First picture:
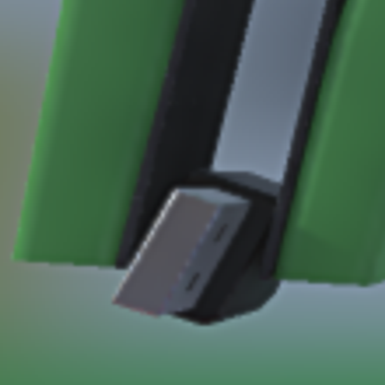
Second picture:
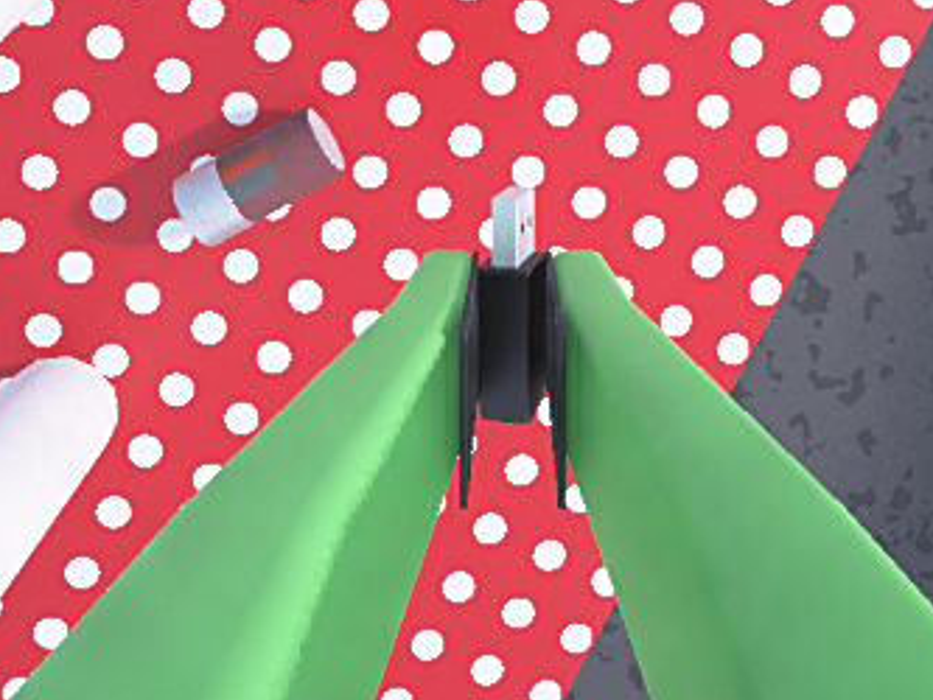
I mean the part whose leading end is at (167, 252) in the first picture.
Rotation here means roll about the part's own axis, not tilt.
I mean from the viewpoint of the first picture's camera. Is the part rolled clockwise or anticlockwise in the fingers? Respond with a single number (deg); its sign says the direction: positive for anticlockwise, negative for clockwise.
-15
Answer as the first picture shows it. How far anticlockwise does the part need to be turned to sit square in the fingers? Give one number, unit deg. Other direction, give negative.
+15
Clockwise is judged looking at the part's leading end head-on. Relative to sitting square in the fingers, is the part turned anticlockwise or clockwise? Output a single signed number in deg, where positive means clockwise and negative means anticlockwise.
+15
